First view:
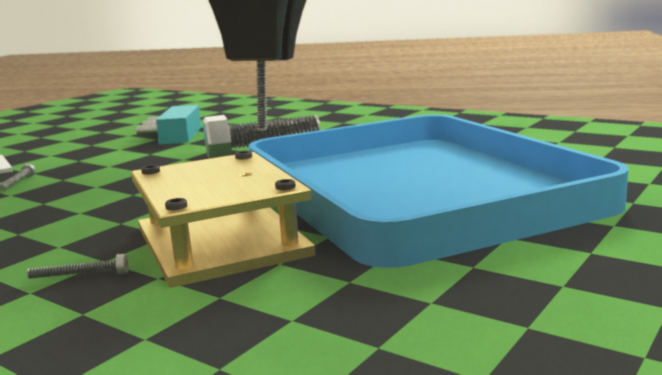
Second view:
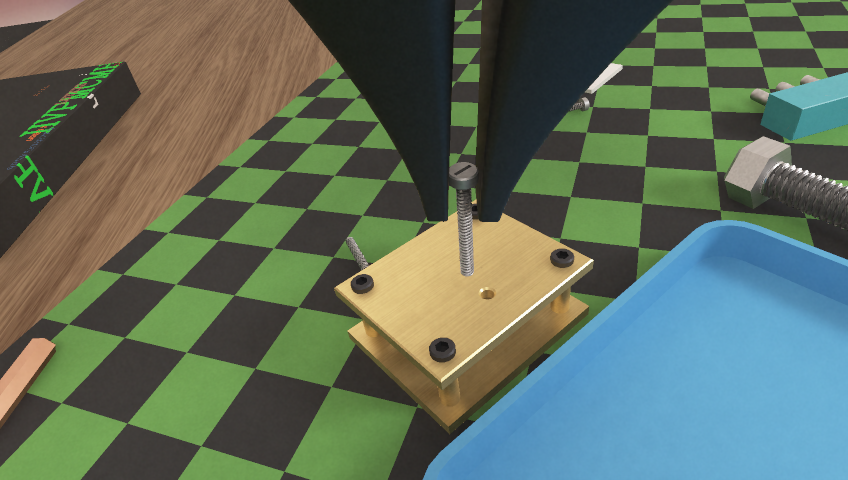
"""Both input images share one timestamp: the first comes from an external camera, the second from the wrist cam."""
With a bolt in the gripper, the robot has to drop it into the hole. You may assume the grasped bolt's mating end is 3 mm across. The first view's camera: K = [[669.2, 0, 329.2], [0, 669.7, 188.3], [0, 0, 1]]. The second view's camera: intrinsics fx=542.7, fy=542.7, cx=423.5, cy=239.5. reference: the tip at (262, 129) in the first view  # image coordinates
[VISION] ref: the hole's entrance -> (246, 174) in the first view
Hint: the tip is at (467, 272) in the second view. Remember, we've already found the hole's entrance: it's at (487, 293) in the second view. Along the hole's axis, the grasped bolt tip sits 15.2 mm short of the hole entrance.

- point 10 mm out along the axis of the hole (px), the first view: (243, 142)
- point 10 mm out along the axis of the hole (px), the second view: (485, 262)
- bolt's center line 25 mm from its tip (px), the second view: (463, 176)
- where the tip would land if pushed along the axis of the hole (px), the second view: (471, 320)
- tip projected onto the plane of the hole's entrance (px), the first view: (266, 179)
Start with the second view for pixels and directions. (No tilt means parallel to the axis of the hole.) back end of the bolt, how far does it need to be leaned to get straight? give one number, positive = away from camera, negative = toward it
+4°
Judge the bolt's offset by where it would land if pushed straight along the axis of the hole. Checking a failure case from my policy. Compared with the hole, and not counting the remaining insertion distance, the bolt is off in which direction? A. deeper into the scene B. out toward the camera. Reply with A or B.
B
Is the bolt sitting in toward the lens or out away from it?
in
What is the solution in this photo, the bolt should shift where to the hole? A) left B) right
B
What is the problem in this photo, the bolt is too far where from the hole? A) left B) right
A
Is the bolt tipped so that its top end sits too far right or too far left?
right
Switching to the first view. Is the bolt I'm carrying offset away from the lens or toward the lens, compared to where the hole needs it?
It's offset toward the lens.
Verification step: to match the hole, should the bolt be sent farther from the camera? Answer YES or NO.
YES
